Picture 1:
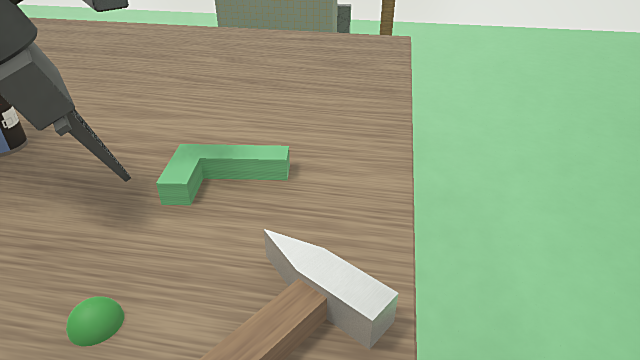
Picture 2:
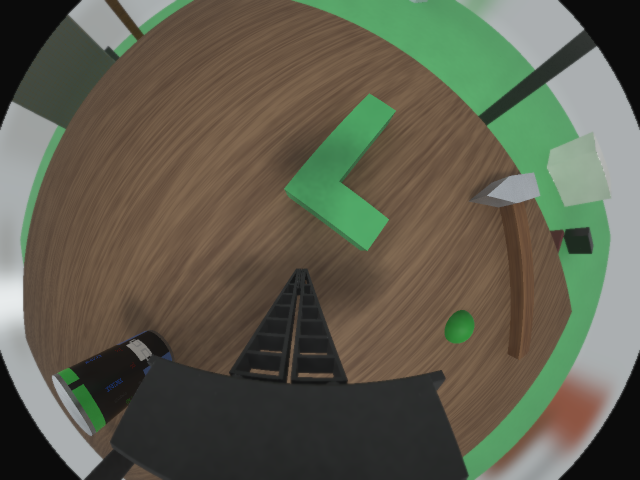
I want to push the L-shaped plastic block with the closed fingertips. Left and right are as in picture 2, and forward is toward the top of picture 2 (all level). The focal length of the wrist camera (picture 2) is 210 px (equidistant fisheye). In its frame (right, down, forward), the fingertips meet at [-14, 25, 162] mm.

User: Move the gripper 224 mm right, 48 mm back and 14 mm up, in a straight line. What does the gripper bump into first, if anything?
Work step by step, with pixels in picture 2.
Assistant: Path of the gripper's tip: [301, 272] to [513, 307]
Height above the table: 11 mm to 25 mm
Nothing is in the way.
Answer: Nothing

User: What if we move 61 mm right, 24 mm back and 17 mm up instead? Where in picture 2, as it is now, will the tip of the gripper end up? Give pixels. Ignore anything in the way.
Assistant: [383, 305]
